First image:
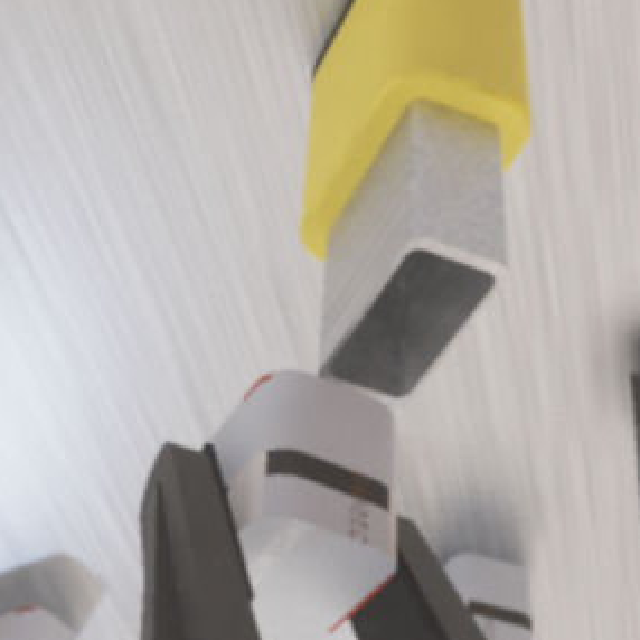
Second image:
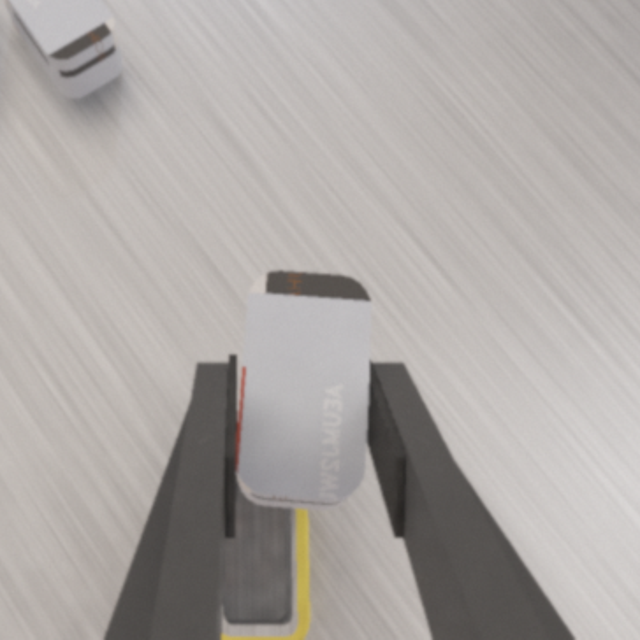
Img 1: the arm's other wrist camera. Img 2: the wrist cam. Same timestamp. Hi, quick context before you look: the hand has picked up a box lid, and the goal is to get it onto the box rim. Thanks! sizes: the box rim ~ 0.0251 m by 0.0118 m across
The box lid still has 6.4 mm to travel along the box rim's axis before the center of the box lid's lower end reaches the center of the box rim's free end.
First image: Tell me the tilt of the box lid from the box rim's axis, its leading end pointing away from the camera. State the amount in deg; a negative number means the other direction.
-1

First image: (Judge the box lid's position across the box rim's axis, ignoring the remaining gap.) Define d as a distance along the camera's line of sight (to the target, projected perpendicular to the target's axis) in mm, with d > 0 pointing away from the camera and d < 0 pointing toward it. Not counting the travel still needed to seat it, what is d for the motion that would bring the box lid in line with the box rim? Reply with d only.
-16.3

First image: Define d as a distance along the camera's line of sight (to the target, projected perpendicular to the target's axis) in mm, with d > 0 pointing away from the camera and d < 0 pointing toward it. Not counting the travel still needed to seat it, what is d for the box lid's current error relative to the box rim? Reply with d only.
16.3

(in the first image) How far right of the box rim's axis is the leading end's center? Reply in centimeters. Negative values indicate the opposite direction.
-1.40

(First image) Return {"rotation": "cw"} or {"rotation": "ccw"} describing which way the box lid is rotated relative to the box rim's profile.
{"rotation": "cw"}

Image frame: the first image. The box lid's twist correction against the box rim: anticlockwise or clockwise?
The twist correction is anticlockwise.

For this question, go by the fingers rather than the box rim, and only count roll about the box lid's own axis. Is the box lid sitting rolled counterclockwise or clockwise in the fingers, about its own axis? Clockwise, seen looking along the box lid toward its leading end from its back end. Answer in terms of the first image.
clockwise
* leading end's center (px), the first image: [277, 458]
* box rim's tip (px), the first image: [407, 327]
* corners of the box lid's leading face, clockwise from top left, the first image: [273, 357], [410, 410], [281, 544], [160, 500]
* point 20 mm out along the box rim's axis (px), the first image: [406, 464]
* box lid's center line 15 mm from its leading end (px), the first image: [271, 560]
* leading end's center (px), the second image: [299, 404]
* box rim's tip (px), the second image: [257, 547]
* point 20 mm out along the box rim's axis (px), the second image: [260, 542]
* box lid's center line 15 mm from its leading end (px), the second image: [303, 388]
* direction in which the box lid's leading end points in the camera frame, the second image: [0.01, 0.37, 0.93]
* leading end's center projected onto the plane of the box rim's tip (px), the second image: [297, 411]
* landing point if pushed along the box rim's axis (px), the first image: [281, 418]

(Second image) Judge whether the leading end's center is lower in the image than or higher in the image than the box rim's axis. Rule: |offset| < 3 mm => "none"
higher

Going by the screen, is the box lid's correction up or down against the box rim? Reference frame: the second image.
The correction is down on the screen.
